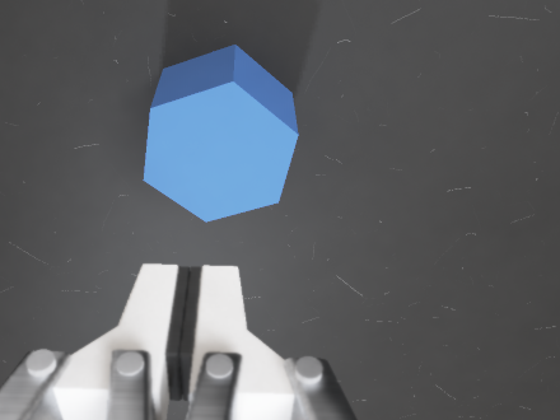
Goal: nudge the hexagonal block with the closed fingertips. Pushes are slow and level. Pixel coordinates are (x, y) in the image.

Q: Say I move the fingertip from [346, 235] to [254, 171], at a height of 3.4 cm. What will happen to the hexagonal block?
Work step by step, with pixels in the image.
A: In the image, it goes mostly left.
The center of mass is at [220, 135]. Projected to the push's height, it's at [219, 147].
The push's line passes through the center of mass.
Pushing left, through the center of mass, slides it with almost no turn.
Answer: It slides along with almost no turn.
